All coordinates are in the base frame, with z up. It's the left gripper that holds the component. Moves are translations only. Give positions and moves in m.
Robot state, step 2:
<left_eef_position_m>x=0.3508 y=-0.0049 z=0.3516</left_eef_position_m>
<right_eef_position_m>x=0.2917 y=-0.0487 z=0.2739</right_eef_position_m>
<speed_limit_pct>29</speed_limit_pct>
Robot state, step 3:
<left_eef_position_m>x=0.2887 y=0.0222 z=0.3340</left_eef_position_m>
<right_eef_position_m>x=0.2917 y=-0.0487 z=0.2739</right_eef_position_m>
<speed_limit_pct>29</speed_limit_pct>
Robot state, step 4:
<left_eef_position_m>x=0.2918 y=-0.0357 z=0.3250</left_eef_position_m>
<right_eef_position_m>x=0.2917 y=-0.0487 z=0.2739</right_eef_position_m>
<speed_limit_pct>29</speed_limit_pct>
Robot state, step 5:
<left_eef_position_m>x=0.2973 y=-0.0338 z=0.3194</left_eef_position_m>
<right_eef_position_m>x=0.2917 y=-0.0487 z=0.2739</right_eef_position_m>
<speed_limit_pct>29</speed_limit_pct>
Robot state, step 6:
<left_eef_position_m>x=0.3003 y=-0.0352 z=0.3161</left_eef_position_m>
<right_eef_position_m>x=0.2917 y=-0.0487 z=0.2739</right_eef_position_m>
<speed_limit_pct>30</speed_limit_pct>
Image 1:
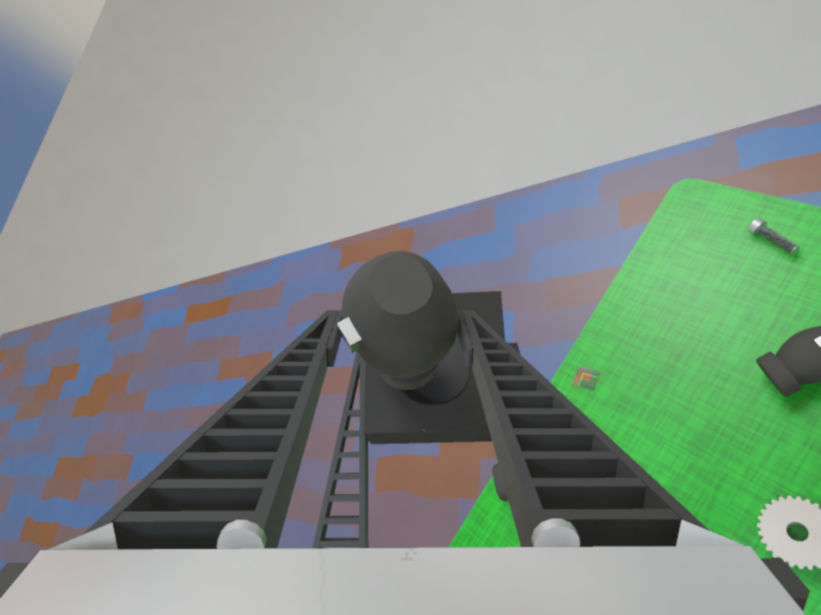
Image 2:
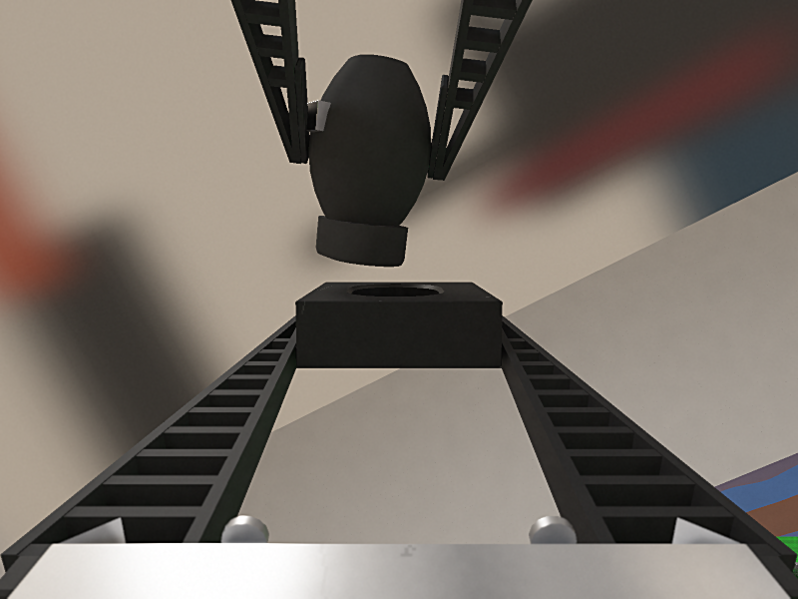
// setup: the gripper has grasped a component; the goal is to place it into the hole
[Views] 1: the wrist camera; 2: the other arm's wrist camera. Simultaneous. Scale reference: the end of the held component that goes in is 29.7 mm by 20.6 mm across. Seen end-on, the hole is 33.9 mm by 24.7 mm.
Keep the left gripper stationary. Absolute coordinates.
x=0.3003 y=-0.0352 z=0.3161
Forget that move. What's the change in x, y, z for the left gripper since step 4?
x=0.0085 y=0.0005 z=-0.0089
